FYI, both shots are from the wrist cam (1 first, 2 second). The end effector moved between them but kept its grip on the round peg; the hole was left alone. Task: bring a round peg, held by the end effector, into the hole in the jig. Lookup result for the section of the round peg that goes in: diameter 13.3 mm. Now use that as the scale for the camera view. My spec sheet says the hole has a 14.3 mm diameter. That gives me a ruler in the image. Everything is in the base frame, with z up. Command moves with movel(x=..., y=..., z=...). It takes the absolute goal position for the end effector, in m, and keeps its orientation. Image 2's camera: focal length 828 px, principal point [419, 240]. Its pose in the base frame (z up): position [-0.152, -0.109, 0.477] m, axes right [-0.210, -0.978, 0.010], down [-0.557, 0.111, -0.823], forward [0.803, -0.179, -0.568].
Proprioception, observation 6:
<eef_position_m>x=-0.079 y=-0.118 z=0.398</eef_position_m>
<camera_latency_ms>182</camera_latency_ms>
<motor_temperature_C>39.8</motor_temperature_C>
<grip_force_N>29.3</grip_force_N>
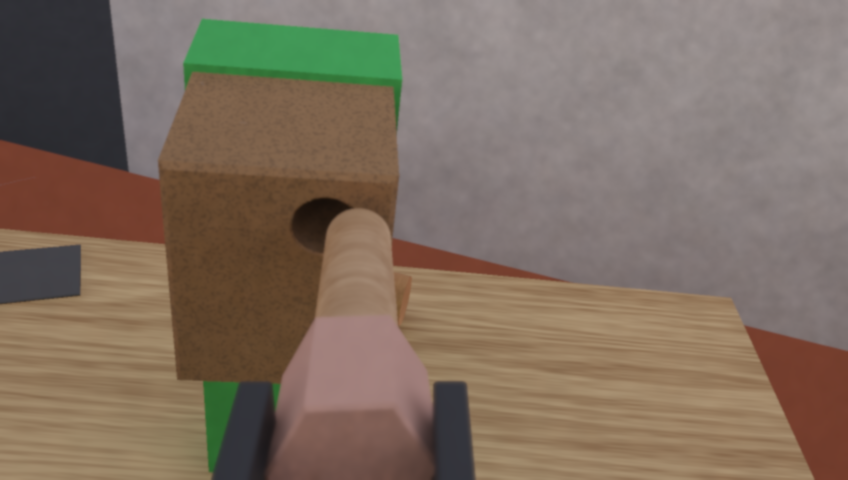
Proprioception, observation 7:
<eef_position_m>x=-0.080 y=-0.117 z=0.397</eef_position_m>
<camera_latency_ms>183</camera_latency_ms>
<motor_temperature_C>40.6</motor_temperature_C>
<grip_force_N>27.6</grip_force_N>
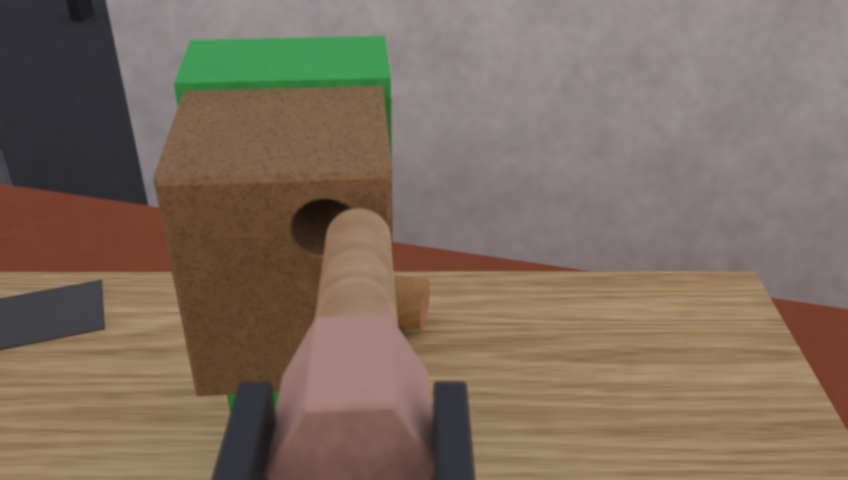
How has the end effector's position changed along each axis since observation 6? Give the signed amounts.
x=-0.001 y=0.001 z=-0.001
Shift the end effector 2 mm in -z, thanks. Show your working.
Now at x=-0.080 y=-0.117 z=0.397
Move by x=0.000 y=0.000 z=-0.002
x: -0.080 + 0.000 = -0.080
y: -0.117 + 0.000 = -0.117
z: 0.397 - 0.002 = 0.395
Answer: movel(x=-0.080, y=-0.117, z=0.395)
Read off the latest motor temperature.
40.6 C
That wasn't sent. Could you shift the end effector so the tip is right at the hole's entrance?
movel(x=-0.075, y=-0.111, z=0.397)
